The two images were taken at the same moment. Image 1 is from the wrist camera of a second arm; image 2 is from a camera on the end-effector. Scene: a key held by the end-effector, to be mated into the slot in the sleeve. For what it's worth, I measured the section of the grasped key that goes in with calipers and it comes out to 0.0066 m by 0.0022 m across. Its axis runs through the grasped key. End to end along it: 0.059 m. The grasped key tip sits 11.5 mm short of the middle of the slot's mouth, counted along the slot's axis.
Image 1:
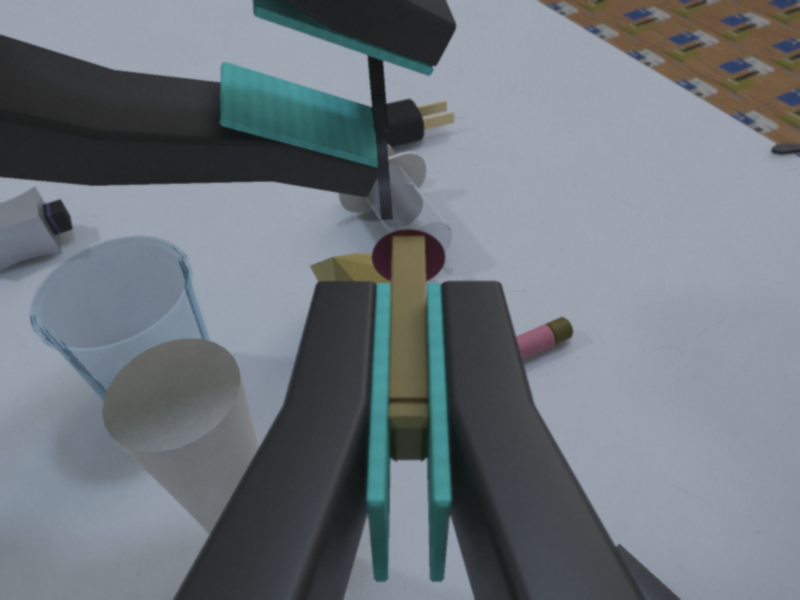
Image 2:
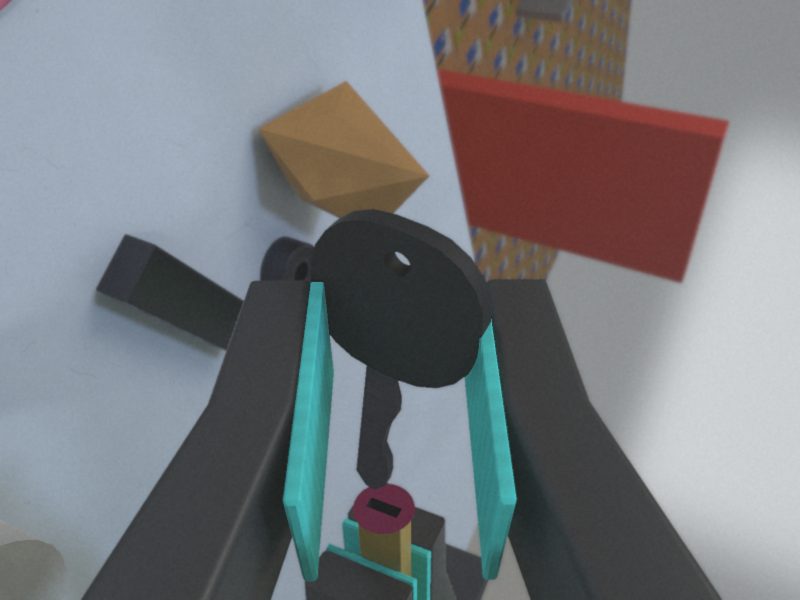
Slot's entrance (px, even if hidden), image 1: (408, 258)
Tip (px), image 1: (386, 216)
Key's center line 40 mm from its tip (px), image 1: (377, 80)
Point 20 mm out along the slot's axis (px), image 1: (408, 188)
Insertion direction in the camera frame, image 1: [-0.01, 0.71, -0.71]
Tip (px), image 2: (373, 483)
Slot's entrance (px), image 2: (383, 507)
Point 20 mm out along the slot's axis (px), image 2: (381, 436)
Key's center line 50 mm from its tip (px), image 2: (399, 278)
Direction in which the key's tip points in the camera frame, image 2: [-0.10, 0.75, 0.66]
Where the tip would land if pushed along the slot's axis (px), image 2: (375, 522)
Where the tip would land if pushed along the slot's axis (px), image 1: (385, 258)
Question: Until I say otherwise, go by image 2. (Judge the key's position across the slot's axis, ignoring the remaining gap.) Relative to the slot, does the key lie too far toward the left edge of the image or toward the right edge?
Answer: It lies too far toward the left edge.
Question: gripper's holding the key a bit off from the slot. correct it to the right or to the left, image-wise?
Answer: to the right
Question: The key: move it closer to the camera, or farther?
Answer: Farther
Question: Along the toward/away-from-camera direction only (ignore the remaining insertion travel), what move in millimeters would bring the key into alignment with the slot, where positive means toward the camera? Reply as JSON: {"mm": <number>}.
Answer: {"mm": -3.5}
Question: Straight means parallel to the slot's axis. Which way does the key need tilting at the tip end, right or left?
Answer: Right
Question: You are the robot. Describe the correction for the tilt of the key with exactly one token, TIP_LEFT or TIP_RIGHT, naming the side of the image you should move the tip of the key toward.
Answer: TIP_RIGHT
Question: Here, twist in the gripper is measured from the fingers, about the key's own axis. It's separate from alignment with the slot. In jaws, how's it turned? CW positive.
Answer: +28°
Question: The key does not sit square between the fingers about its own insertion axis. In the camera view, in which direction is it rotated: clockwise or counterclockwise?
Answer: Clockwise
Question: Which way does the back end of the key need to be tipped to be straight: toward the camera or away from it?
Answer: The back end needs to be tipped away from the camera.
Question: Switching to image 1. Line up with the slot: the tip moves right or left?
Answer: Right
